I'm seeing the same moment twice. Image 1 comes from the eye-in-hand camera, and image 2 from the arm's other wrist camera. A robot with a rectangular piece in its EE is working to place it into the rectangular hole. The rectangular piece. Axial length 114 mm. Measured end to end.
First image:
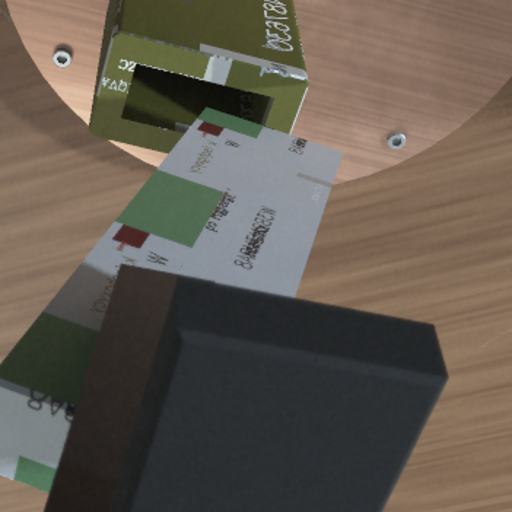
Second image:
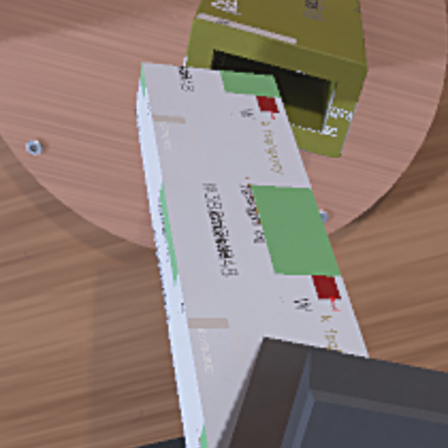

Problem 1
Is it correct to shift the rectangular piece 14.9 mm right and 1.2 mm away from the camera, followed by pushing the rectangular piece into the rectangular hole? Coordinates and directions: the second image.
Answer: Not yet. Swing the rectangular piece's tail end 16 deg left and 9 deg towards the camera, pivoting on its tip. Then make that move, and slide it straight in.
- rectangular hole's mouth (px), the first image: (197, 108)
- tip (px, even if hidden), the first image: (266, 156)
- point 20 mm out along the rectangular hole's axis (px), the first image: (197, 157)
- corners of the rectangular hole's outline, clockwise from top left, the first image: (136, 63), (274, 97), (255, 150), (120, 118)
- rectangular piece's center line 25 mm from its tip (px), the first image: (243, 198)
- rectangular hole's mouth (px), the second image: (269, 92)
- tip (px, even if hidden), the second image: (204, 92)
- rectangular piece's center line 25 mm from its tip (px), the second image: (220, 160)
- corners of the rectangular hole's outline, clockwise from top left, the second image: (213, 49), (337, 82), (322, 132), (202, 101)
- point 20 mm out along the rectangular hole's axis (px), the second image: (265, 126)
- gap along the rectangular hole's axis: 12.0 mm
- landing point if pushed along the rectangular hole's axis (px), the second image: (209, 73)
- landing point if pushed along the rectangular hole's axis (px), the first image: (263, 127)
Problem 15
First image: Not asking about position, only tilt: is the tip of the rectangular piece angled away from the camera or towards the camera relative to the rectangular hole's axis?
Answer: away
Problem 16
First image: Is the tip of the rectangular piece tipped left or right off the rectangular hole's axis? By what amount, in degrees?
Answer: 12 deg right
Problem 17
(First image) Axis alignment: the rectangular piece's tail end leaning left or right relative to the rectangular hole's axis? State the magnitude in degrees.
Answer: 12 deg left
